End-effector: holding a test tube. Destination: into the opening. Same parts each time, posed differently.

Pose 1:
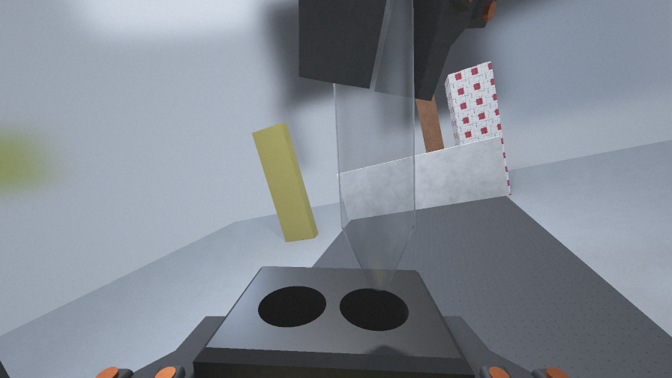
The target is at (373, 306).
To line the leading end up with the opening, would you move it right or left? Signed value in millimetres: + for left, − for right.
2

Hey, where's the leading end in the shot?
(379, 286)

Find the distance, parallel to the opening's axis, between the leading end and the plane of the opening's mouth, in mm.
15 mm

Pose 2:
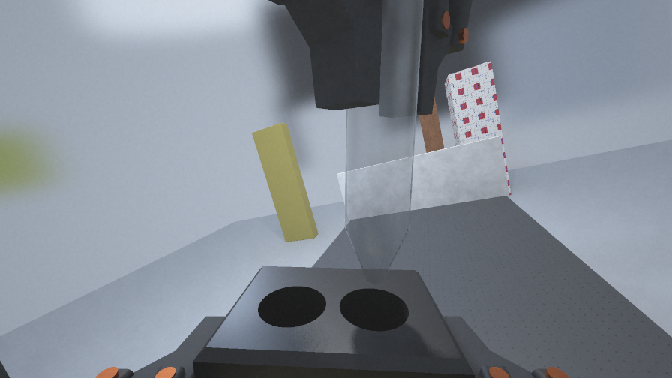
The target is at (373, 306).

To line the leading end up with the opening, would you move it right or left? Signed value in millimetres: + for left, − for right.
0

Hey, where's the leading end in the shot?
(374, 279)

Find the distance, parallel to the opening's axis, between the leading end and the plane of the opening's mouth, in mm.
10 mm

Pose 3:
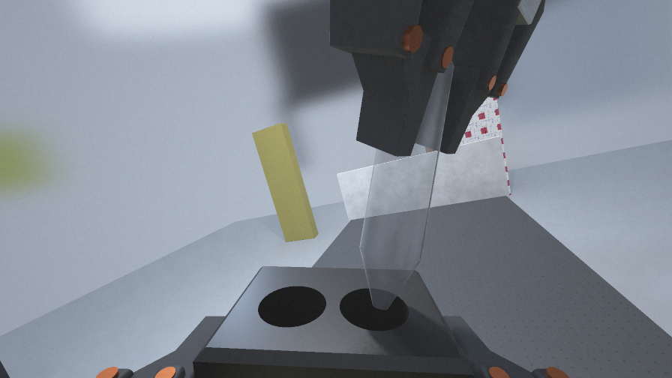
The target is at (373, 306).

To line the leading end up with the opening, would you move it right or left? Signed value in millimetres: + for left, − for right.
2

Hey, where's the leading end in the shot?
(380, 306)

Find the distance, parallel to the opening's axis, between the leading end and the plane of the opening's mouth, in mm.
1 mm

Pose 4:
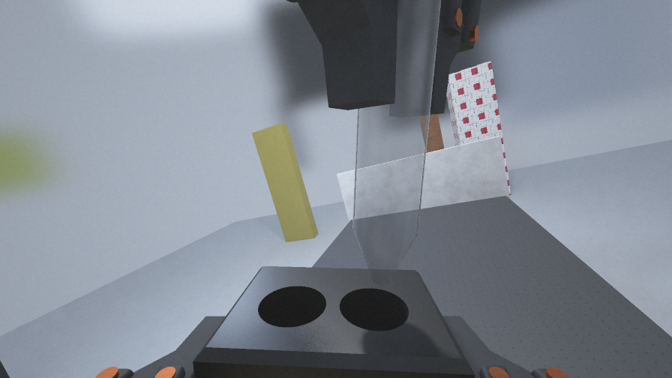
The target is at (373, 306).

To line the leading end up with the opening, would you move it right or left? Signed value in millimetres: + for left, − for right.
2

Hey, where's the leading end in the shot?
(381, 281)

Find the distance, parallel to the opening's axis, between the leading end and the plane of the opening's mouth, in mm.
10 mm
